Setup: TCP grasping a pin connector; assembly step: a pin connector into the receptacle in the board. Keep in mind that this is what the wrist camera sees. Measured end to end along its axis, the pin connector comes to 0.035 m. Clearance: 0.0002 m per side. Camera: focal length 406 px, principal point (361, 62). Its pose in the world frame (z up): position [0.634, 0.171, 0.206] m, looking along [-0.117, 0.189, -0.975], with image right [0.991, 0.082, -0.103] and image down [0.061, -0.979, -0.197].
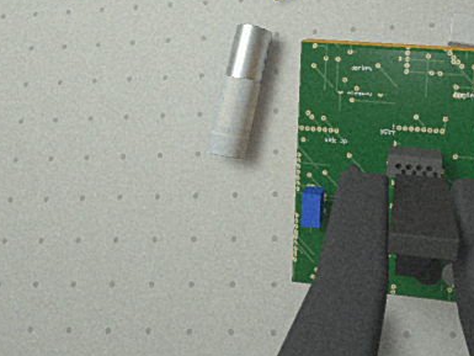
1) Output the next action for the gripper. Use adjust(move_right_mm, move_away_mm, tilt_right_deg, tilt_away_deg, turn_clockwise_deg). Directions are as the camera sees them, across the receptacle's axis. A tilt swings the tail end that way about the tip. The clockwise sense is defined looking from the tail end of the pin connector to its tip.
adjust(-1.3, -0.1, 0, 0, 0)

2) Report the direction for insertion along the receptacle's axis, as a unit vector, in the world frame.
[0.00, 0.27, -0.96]

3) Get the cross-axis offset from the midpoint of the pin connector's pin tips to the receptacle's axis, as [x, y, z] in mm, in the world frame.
[-1.3, 0.0, 0.0]

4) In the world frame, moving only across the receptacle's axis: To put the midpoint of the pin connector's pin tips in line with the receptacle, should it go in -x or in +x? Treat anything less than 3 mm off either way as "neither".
neither

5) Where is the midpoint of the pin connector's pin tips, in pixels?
(419, 172)

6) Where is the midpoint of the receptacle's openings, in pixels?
(413, 167)

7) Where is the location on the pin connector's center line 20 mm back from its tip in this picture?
(421, 208)

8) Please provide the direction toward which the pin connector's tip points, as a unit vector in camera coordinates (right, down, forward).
[0.12, -0.08, 0.99]

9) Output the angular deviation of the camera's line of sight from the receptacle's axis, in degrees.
19

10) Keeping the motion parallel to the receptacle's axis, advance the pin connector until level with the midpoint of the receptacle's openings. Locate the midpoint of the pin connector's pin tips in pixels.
(419, 168)
